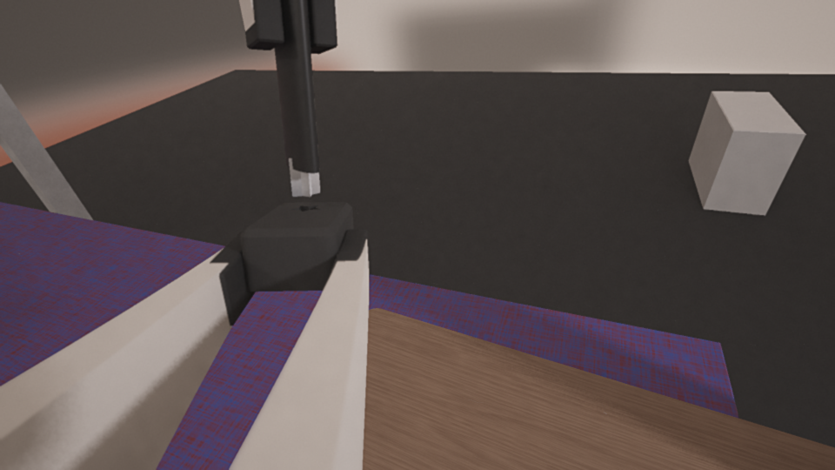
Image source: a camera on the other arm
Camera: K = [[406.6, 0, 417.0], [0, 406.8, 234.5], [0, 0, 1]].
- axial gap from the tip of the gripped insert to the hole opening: 4.4 mm
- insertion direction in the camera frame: [0.01, 0.96, 0.28]
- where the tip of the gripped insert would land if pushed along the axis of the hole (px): (306, 208)
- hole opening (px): (306, 208)
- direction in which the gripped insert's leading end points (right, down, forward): [-0.01, 0.93, 0.36]
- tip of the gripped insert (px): (305, 193)
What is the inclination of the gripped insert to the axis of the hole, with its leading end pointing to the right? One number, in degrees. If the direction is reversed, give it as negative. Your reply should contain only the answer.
0
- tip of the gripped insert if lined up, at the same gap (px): (305, 193)
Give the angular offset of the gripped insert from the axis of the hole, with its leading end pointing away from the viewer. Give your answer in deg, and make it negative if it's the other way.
5
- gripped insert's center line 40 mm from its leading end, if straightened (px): (292, 46)
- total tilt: 5 deg
